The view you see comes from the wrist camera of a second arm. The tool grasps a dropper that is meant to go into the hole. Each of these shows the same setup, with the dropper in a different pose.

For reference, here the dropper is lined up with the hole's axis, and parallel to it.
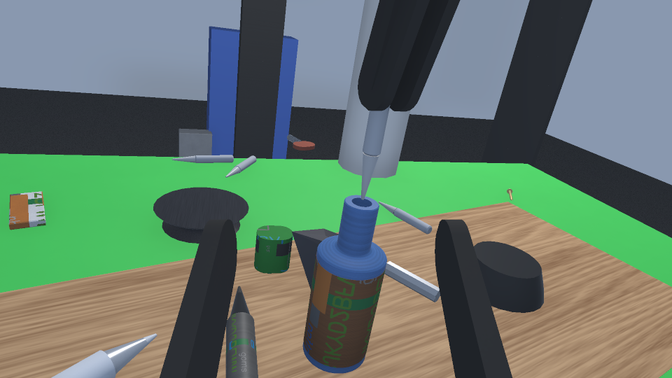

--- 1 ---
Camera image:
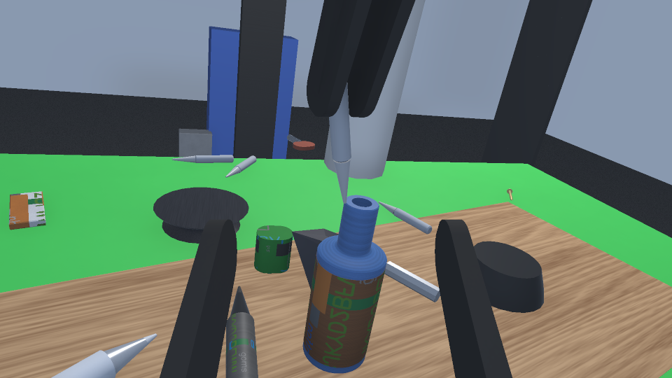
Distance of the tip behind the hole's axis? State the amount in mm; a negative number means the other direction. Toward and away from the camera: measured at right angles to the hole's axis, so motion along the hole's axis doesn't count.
-6
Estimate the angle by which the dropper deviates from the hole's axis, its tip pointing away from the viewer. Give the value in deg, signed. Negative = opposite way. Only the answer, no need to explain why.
10
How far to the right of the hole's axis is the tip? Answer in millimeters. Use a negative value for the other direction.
-8
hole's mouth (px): (361, 202)
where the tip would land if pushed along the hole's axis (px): (344, 204)

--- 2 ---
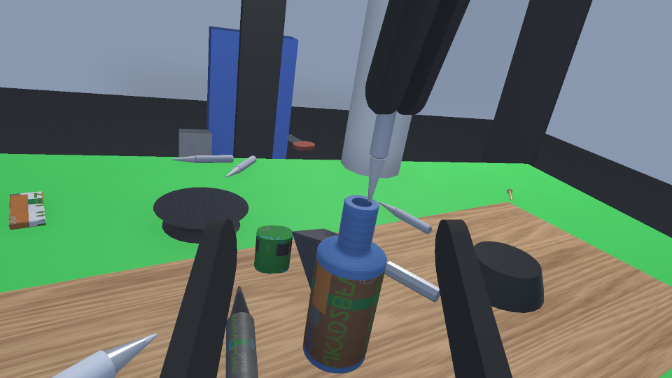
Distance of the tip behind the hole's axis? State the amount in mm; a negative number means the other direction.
2
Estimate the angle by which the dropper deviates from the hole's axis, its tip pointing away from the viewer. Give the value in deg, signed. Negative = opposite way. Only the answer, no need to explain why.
0
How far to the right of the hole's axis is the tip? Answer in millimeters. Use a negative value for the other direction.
3
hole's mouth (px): (361, 202)
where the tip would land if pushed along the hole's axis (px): (369, 202)

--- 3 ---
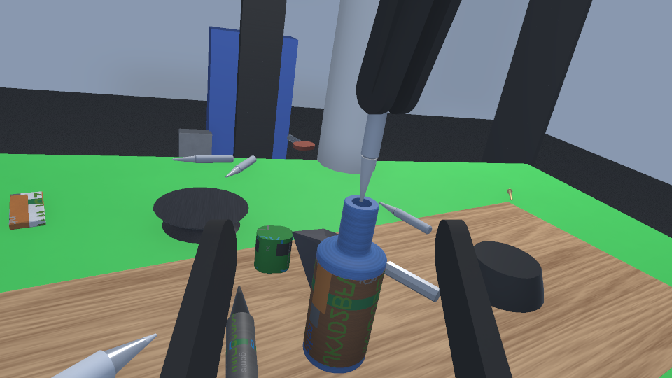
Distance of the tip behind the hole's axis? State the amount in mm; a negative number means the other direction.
1
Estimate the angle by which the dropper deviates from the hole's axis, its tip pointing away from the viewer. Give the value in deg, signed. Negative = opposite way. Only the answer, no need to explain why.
0
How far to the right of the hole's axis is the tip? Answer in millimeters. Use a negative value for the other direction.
0
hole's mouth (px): (361, 202)
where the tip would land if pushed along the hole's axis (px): (361, 201)

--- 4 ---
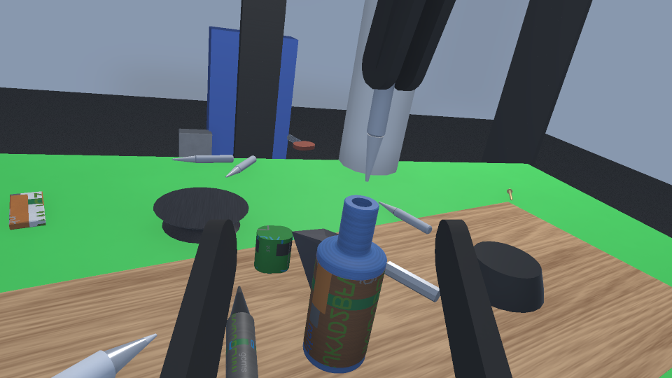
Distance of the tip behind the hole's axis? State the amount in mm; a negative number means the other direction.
2
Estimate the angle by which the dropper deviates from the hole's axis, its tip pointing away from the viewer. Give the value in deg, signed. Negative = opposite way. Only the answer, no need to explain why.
1
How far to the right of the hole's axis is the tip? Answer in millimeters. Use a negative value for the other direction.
0
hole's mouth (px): (361, 202)
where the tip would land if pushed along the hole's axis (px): (363, 201)

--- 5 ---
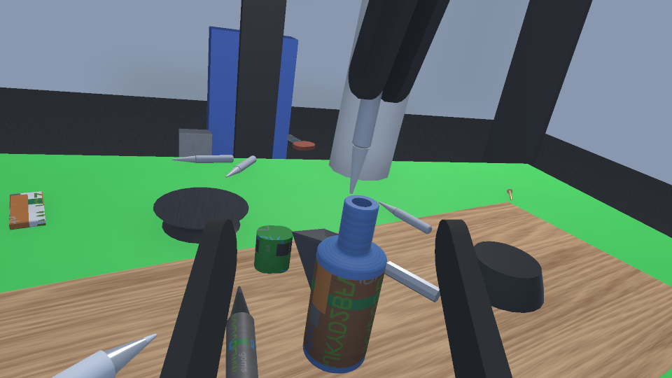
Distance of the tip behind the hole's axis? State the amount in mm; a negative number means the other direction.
-6
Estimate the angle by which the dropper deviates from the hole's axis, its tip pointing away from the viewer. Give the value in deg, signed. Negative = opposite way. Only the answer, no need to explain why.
-1
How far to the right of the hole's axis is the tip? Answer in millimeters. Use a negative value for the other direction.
-6
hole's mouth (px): (361, 202)
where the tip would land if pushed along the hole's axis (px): (348, 205)

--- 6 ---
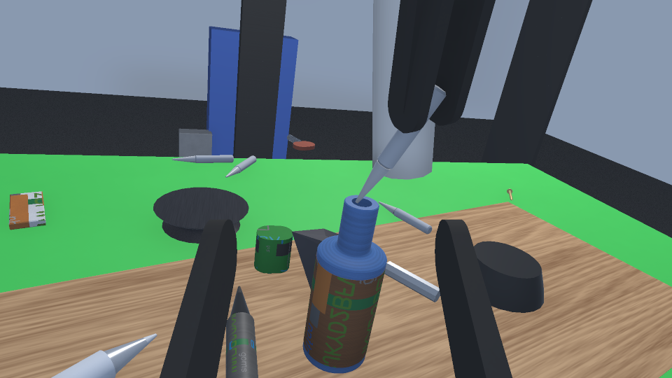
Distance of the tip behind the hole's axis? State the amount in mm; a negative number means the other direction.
-2
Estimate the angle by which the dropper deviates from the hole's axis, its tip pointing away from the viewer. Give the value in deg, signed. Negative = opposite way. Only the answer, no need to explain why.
1
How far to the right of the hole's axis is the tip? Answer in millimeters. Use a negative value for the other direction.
-2
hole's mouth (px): (361, 202)
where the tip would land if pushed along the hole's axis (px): (356, 203)
